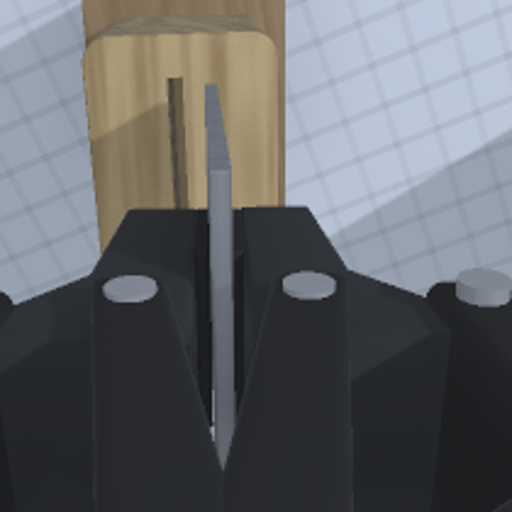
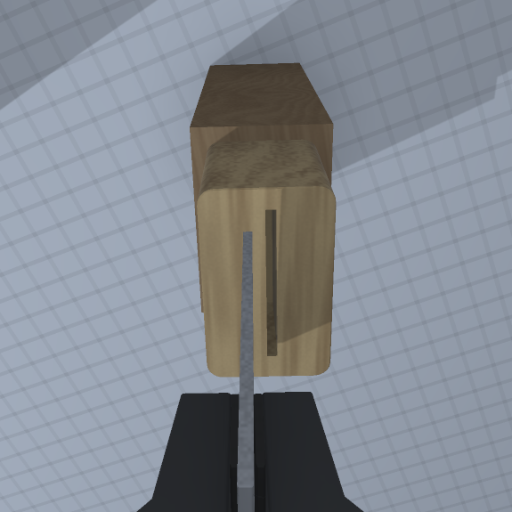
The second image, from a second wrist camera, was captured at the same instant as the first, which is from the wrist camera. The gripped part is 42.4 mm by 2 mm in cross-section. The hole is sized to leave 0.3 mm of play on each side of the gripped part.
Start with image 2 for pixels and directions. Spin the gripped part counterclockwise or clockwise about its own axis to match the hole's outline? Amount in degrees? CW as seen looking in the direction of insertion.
1° counterclockwise
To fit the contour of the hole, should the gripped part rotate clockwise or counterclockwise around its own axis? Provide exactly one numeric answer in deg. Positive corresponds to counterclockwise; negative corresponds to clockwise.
1
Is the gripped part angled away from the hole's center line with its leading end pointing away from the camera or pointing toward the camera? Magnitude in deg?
2° toward
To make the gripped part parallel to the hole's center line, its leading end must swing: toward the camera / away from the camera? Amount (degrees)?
2° away
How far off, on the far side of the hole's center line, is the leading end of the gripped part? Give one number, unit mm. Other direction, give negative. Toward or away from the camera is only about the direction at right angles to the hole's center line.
0.2
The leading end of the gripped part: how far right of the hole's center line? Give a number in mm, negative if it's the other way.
-5.9
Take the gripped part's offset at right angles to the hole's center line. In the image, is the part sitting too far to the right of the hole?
No
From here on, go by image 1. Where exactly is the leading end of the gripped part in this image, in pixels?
x=213, y=210
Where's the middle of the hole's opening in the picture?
x=180, y=198
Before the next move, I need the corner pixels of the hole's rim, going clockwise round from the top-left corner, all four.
x=166, y=77, x=182, y=77, x=193, y=305, x=179, y=305
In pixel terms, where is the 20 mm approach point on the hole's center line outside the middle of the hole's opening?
x=177, y=235
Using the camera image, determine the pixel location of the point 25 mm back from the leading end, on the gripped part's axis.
x=216, y=258
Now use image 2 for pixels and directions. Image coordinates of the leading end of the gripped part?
x=248, y=309
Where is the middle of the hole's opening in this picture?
x=271, y=286
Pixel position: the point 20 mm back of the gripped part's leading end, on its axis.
x=248, y=369
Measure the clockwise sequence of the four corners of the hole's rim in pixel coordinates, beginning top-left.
x=265, y=209, x=276, y=209, x=277, y=355, x=267, y=356
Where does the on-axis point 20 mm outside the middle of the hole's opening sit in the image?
x=275, y=337
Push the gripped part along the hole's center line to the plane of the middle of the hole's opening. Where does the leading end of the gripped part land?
x=248, y=288
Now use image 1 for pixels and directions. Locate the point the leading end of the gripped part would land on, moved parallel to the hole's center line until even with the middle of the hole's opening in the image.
x=213, y=195
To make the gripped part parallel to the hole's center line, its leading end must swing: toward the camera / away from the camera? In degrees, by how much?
2° toward
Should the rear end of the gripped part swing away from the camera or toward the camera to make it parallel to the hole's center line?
away
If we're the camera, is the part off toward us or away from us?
toward us
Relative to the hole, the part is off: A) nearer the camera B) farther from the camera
A
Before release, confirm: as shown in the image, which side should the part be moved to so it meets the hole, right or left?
Left
